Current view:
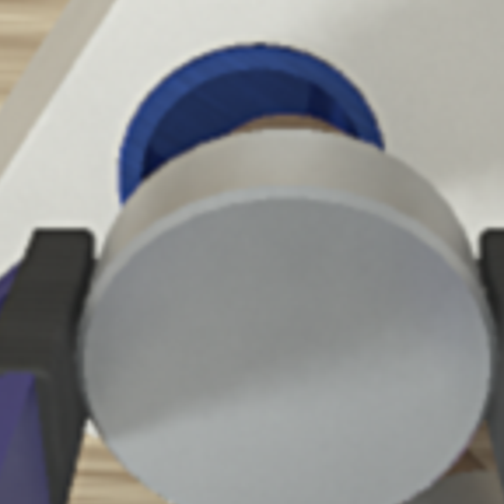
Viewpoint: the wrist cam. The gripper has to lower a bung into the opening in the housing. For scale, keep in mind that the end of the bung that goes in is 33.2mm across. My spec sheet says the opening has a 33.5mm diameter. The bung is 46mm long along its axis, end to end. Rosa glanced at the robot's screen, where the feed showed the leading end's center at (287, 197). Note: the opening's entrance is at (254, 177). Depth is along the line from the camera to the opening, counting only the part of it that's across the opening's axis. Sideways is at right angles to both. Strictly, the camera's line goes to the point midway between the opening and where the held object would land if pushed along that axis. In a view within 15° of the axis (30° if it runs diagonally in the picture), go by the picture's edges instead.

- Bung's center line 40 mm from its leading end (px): (287, 350)
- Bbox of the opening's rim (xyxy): [141, 69, 364, 278]
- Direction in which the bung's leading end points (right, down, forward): [0.00, -0.28, 0.96]
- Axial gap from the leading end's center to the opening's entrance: 8 mm
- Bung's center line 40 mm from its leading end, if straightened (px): (345, 329)
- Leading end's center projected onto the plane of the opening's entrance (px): (278, 177)
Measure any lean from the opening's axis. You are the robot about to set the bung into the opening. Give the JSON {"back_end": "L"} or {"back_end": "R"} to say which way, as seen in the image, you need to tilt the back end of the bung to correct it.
{"back_end": "R"}
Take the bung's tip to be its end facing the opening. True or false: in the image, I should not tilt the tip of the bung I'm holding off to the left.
False
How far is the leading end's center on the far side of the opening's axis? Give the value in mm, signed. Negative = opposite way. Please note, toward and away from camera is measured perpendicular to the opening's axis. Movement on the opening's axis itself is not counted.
2
